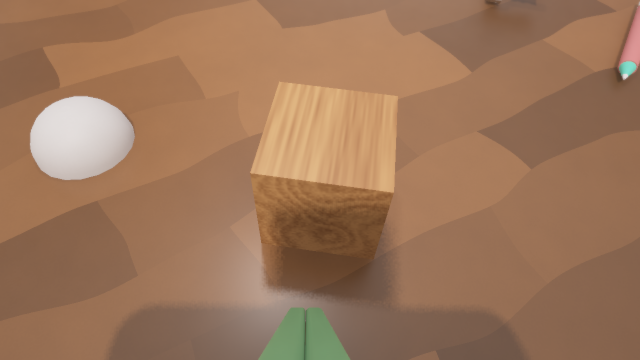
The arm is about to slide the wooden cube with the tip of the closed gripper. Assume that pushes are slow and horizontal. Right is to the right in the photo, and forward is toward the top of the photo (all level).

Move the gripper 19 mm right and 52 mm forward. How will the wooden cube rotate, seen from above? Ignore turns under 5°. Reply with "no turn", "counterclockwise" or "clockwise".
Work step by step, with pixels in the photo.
The push goes from (305, 316) to (347, 207).
In the photo, it goes mostly up.
The center of mass is at (327, 172). Projected to the push's height, it's at (325, 199).
The push's line passes right of the center of mass.
Pushing up, right of the center of mass, turns it counterclockwise.
Answer: counterclockwise

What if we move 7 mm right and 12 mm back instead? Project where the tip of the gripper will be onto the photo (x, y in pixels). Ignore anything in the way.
(324, 349)

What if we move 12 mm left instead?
(275, 316)
